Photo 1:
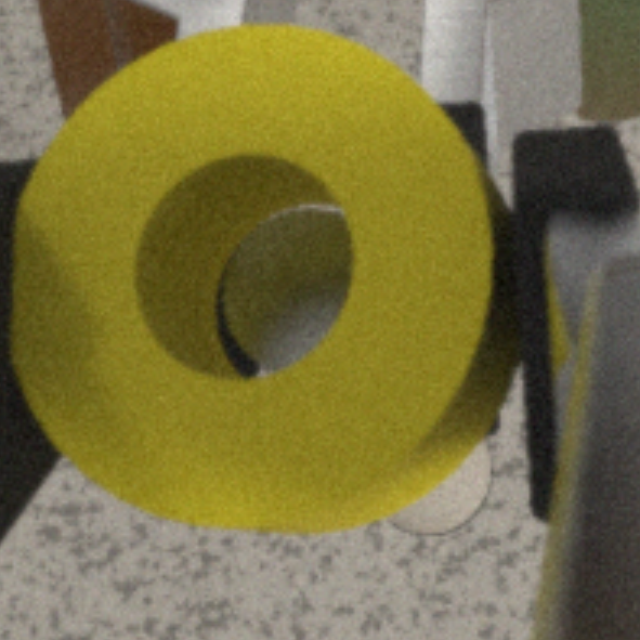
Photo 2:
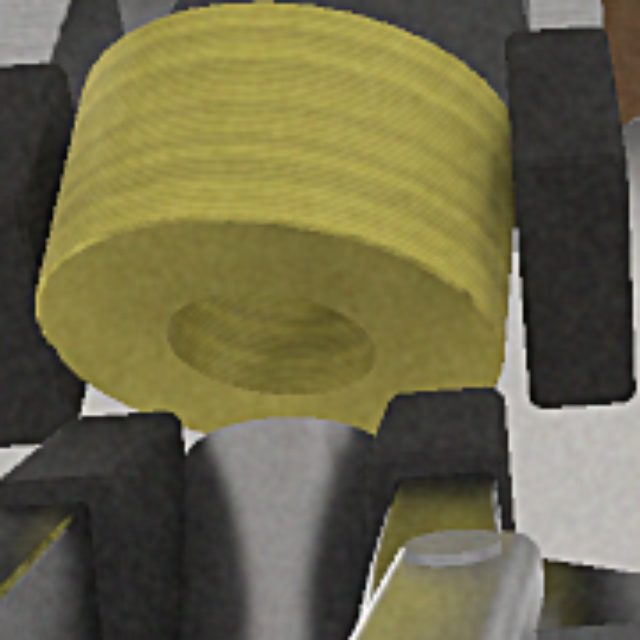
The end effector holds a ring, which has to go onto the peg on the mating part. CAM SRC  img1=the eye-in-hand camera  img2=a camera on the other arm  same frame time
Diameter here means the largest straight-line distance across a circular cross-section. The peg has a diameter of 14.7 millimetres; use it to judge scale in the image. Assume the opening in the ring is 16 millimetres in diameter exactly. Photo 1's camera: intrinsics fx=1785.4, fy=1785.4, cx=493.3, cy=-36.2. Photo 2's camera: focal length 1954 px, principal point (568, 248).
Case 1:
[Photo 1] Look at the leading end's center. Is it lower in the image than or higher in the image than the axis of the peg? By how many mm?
3.2 mm lower

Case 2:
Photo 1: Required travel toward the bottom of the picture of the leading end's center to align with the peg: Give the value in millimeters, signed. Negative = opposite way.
-3.2

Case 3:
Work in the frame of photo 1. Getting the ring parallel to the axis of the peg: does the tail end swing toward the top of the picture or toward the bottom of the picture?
Up

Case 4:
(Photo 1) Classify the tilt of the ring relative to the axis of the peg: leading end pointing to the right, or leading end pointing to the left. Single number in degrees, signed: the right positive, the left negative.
7

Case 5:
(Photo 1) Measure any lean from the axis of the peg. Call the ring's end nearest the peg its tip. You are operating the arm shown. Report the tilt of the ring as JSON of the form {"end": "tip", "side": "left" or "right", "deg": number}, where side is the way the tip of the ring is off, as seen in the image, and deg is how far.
{"end": "tip", "side": "right", "deg": 7}
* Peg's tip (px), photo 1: (307, 291)
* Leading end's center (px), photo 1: (310, 303)
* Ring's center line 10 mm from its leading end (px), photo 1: (277, 284)
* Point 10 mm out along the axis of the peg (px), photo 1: (290, 267)
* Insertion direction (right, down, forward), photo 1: [0.04, 0.37, 0.93]
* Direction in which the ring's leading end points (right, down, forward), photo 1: [0.16, 0.32, 0.93]
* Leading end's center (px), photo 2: (271, 345)
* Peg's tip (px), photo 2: (288, 461)
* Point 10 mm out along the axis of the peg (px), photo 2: (288, 338)
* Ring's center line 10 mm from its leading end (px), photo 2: (288, 235)
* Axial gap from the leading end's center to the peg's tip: 11.2 mm
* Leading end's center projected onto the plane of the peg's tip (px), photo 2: (270, 481)
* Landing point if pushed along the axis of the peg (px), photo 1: (327, 327)

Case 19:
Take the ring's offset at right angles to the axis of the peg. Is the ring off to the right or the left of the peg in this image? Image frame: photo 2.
The left

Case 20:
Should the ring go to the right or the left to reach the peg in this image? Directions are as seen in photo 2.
The right

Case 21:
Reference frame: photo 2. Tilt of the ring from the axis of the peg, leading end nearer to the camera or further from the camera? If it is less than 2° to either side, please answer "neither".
neither
